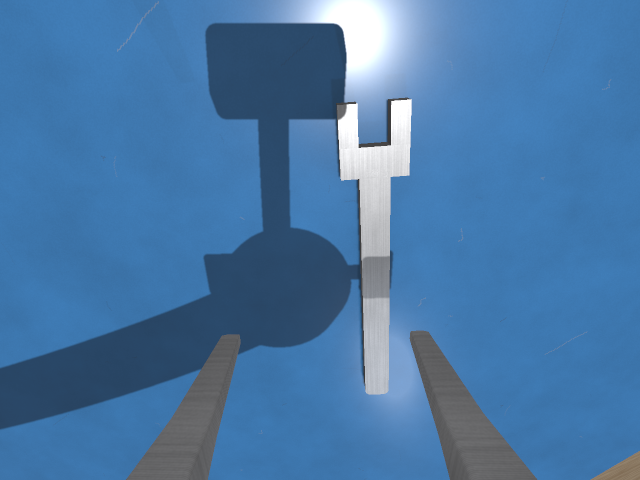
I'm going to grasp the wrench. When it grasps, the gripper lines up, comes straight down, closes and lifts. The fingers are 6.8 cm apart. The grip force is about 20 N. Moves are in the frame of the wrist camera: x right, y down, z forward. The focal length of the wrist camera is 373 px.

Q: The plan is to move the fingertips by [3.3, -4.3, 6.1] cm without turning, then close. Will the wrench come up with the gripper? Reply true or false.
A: true

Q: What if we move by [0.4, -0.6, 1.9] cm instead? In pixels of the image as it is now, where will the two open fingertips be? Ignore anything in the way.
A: [258, 314] and [408, 311]
